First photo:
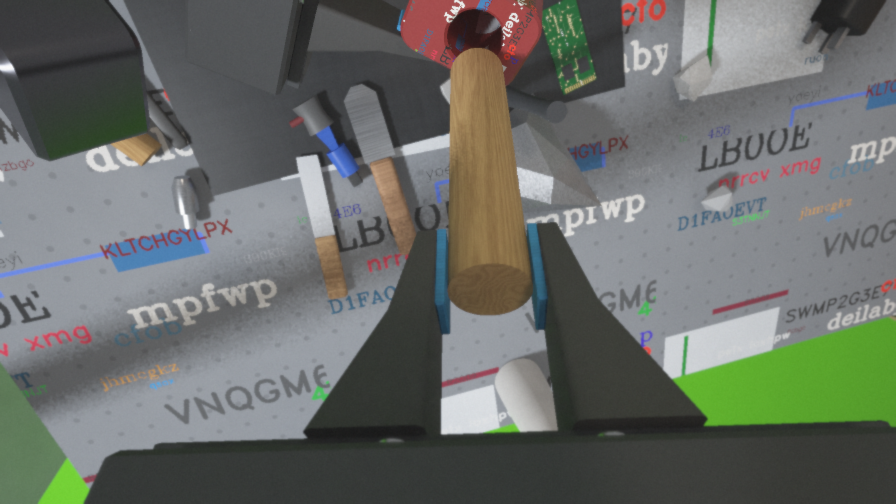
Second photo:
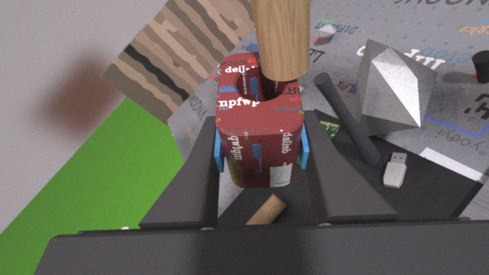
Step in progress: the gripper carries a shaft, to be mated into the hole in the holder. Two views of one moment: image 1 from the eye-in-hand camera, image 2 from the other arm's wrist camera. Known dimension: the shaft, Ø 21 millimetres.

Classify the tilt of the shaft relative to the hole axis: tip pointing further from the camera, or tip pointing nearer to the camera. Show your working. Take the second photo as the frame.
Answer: If it were straight, the shaft would be seen about 50° from end-on
It's seen about 55° from end-on
Its back end leans 55 - 50 = 5° further from the camera, so its tip points nearer to the camera
=> nearer
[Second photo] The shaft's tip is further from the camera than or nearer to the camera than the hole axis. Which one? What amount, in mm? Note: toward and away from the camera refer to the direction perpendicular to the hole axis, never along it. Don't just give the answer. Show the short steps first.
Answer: The second photo: tip at [285, 66], hole at [260, 81]
The first photo: tip at [476, 73], hole at [474, 39]
Let g be the gap along the axis, d the offset away from the second photo's camera, and s the offset to the right in the second photo
s ≈ 10.6 mm
In the second photo it looks 6.0 mm out along the axis: 0.72 g + 0.69 d - 0.04 s = 6.0
In the first photo it looks 3.7 mm across the axis (right is positive): 0.94 d - 0.33 s = 3.7
Solving: g = 1.6 mm, d = 7.7 mm
=> 7.7 mm further
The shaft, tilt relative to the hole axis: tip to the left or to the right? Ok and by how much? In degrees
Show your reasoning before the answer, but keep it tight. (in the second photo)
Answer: Tip at [285, 66]
20 mm back along its center line: [281, 22]
If it were straight, that would be at [287, 24]
The difference has a component of 5.7 px to the left
At about 2.66 px/mm, that's 5.7 / 2.66 = 2.1 mm
Its back end leans asin(2.1 / 20) = 6° that way, so its tip points to the right
=> 6 degrees right
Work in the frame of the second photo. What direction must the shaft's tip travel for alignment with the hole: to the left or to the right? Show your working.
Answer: Tip at [285, 66], hole at [260, 81]
Gap along the axis ≈ 1.6 mm
Pushed straight in, it lands at [284, 69]
Its miss has a component of 24.2 px to the right
Scale that way ≈ 2.29 px/mm
Offset = 24.2 / 2.29 = 10.6 mm
=> left
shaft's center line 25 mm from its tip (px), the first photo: [478, 107]
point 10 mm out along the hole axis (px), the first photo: [471, 52]
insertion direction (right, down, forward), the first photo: [0.14, -0.77, 0.63]
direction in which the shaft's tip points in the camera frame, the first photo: [0.01, -0.74, 0.67]
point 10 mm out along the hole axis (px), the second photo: [259, 62]
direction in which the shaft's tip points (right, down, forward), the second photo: [0.18, 0.63, 0.75]
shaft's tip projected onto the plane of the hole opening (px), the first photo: [477, 71]
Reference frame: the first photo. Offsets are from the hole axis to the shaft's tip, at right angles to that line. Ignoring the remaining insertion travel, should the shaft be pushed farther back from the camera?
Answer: No.
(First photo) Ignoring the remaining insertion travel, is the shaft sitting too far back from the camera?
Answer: Yes.
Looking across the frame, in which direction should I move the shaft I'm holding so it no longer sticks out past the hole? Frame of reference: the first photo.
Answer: To the left.
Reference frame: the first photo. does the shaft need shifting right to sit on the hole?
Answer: no
